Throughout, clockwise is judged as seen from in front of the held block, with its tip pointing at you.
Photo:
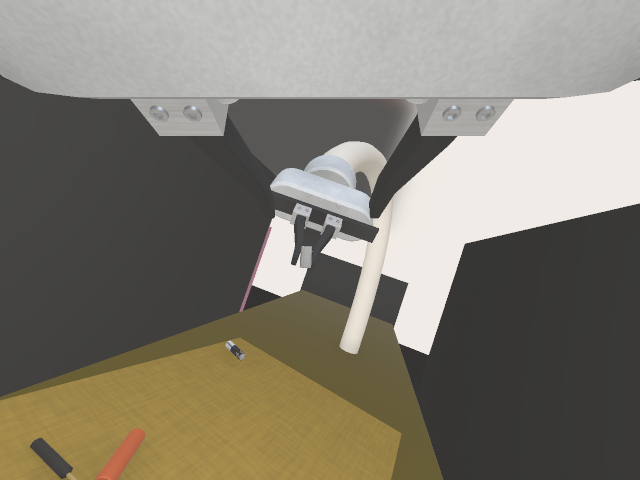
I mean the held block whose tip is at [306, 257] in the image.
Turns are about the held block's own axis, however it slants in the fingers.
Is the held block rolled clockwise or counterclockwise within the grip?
counterclockwise
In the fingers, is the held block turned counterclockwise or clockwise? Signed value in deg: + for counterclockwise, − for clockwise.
16
